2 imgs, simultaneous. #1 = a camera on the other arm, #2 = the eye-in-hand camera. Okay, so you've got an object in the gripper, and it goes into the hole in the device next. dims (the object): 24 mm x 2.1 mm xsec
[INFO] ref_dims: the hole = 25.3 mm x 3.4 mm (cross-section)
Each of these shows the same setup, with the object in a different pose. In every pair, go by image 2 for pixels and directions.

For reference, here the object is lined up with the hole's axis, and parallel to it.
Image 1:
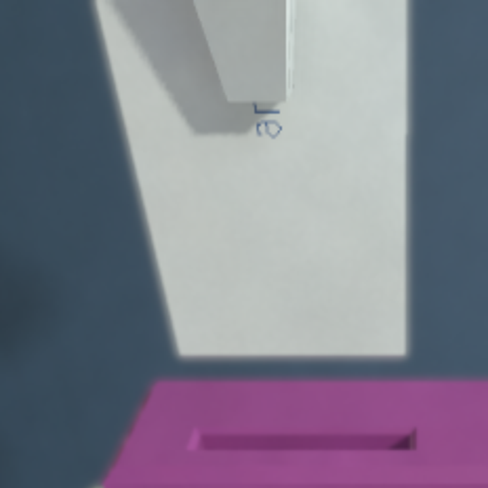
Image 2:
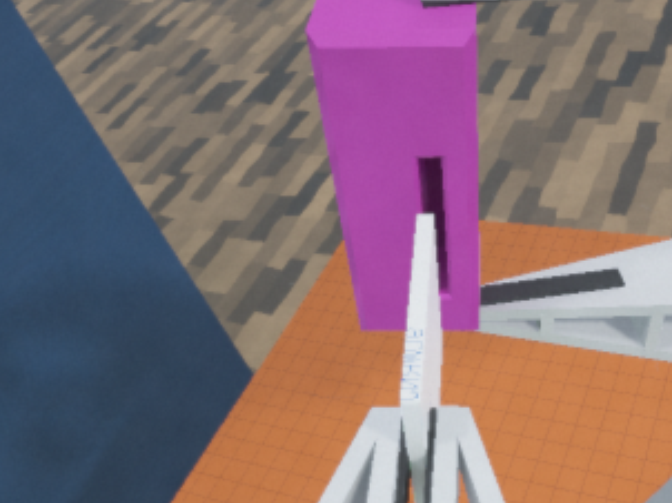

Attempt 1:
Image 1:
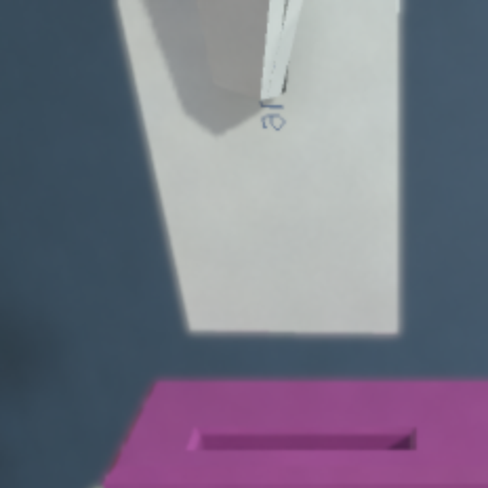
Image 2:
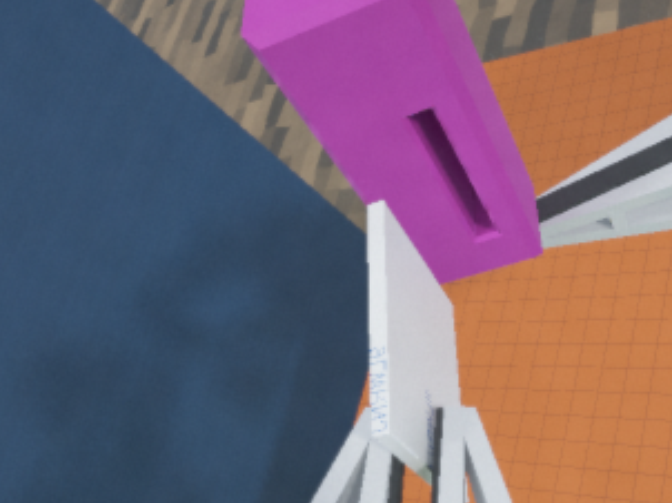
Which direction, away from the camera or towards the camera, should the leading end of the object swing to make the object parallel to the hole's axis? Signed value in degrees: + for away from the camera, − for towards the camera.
0

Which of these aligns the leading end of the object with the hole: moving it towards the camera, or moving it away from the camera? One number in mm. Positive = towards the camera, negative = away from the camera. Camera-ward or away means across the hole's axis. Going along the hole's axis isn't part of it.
+3

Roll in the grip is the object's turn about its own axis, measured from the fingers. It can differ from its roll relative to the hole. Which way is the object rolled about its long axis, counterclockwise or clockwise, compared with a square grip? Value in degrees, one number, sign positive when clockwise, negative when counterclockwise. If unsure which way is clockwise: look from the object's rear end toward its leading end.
-18

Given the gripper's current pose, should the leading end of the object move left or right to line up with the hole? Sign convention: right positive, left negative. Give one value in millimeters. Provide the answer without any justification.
+7
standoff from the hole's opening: 10 mm

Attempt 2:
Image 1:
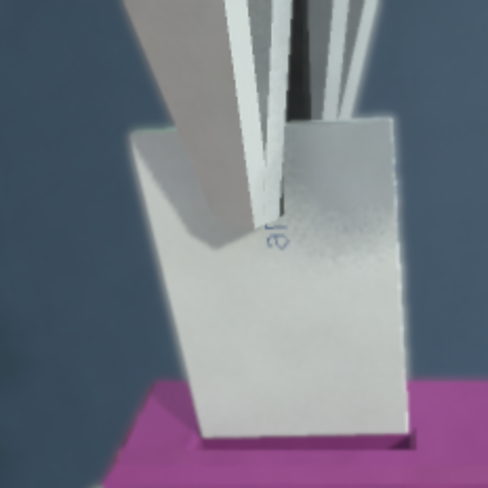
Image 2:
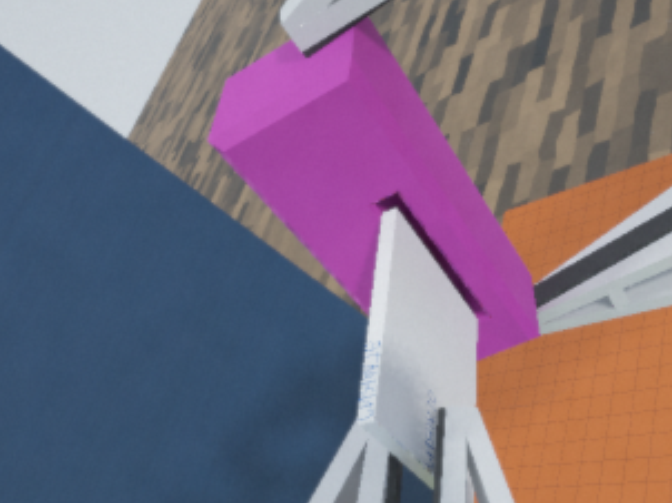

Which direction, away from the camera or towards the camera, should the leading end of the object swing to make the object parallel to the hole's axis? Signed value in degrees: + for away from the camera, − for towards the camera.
+5

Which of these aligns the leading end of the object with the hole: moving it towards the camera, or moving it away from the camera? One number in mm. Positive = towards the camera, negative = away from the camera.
0

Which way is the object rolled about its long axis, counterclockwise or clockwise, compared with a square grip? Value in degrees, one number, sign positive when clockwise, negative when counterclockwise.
-25

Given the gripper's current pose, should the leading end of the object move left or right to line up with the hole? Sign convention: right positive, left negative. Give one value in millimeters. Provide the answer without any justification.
0
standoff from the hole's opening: 1 mm

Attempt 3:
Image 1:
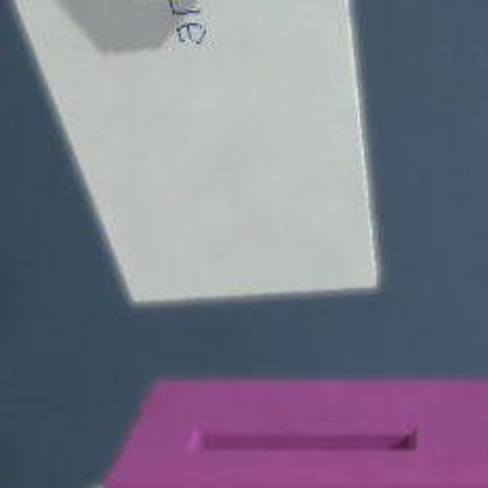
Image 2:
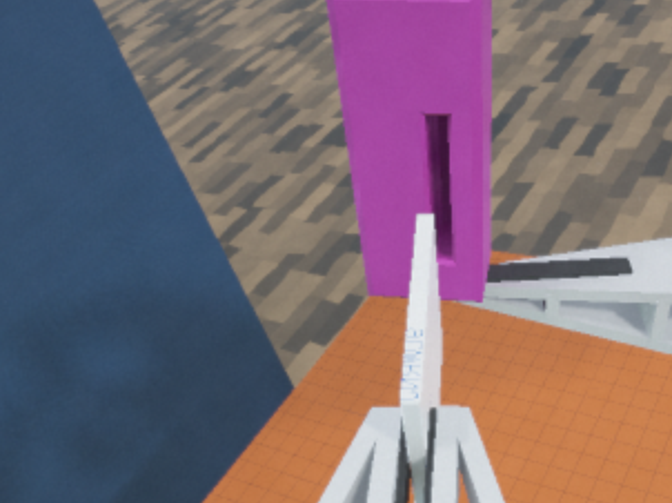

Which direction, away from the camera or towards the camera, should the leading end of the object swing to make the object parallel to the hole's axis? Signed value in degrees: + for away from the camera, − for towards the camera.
+2

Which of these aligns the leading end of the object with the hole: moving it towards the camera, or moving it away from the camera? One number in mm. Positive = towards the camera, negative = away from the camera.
+2

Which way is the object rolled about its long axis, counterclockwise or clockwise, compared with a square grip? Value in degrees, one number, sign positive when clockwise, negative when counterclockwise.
0

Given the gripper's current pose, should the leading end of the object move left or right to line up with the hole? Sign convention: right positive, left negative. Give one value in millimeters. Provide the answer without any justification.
-2
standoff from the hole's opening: 19 mm
